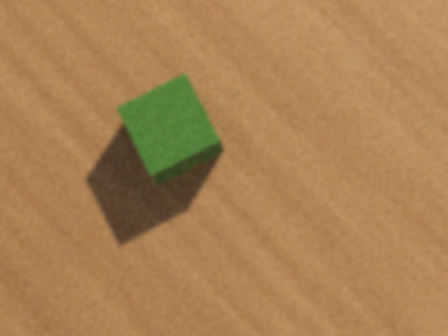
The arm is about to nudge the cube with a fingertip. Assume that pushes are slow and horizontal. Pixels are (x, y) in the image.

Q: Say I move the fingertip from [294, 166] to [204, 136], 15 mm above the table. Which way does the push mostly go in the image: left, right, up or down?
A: left

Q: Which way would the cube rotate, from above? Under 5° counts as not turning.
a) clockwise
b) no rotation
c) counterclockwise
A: b
